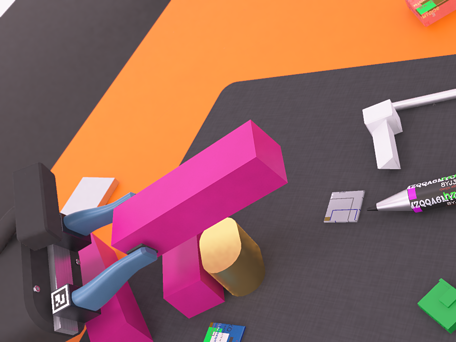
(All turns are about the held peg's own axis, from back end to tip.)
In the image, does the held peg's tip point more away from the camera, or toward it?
toward
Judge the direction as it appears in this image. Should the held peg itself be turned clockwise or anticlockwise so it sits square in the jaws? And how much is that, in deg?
anticlockwise, 12°
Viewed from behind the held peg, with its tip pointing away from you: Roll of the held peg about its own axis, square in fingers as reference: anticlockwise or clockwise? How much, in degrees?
anticlockwise, 12°
